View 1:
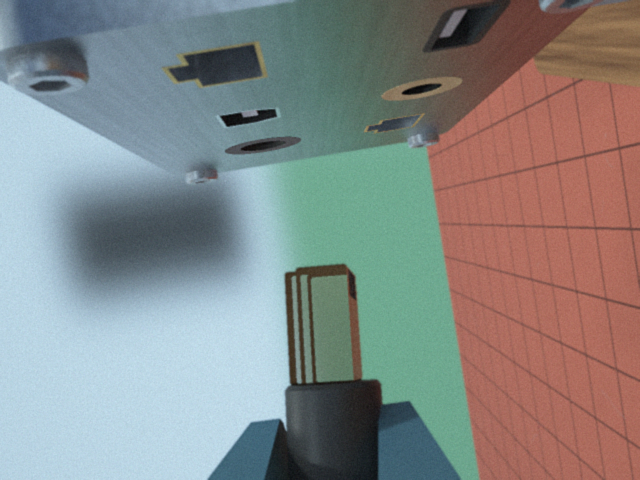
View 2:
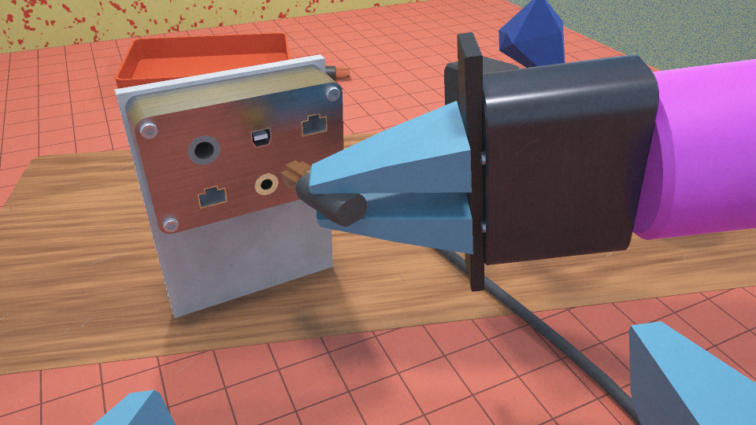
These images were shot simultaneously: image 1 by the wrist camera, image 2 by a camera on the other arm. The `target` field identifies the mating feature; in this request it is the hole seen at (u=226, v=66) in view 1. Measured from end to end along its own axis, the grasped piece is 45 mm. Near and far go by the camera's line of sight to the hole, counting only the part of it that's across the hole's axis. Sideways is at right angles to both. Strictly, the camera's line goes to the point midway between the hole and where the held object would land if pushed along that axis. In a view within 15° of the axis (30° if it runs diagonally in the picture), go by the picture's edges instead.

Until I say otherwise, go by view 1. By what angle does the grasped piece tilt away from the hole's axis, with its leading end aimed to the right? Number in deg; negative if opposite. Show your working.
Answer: Leading end at (327, 270)
20 mm back along its center line: (336, 421)
If it were straight, that would be at (351, 414)
The difference has a component of 16.7 px to the left
At about 7.44 px/mm, that's 16.7 / 7.44 = 2.2 mm
Its tail end leans asin(2.2 / 20) = 6° that way, so its leading end points to the right
=> 6
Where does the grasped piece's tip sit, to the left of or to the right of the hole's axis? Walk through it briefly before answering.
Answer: Leading end at (327, 270), hole at (226, 66)
Gap along the axis ≈ 23.8 mm
Pushed straight in, it lands at (298, 100)
Its miss has a component of 64.6 px to the right
Scale that way ≈ 8.24 px/mm
Offset = 64.6 / 8.24 = 7.8 mm
=> Right
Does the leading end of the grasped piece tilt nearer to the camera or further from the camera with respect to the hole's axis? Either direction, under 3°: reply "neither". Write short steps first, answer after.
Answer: If it were straight, the grasped piece would be seen about 92° from end-on
It's seen about 82° from end-on
Its tail end leans 92 - 82 = 10° nearer to the camera, so its leading end points further from the camera
=> Further
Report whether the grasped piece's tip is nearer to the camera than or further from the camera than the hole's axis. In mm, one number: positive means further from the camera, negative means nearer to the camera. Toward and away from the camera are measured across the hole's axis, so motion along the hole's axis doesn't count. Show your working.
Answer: View 1: leading end at (327, 270), hole at (226, 66)
View 2: leading end at (293, 172), hole at (314, 126)
Let g be the gap along the axis, d the offset away from view 1's camera, and s the offset to the right in view 1
s ≈ 7.8 mm
In view 1 it looks 28.5 mm out along the axis: 0.96 g + 0.28 d - 0.02 s = 28.5
In view 2 it looks -21.0 mm across the axis (right is positive): -0.8 d - 0.6 s = -21.0
Solving: g = 23.9 mm, d = 20.4 mm
=> 20.4
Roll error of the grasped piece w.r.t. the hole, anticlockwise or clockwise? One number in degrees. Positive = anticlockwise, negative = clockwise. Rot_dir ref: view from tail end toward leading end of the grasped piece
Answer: 9
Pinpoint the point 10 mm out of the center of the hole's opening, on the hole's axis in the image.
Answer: (241, 159)
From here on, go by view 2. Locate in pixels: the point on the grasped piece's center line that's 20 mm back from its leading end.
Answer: (317, 188)
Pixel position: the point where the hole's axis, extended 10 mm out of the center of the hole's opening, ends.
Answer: (322, 135)
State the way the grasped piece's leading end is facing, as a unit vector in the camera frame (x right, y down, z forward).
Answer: [-0.61, -0.37, 0.70]
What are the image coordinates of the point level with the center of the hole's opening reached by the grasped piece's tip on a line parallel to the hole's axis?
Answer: (274, 149)
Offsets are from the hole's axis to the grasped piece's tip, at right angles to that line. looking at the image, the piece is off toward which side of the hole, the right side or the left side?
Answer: the left side
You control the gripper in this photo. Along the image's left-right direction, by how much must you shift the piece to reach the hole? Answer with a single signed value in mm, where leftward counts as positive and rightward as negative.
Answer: -21.4 mm
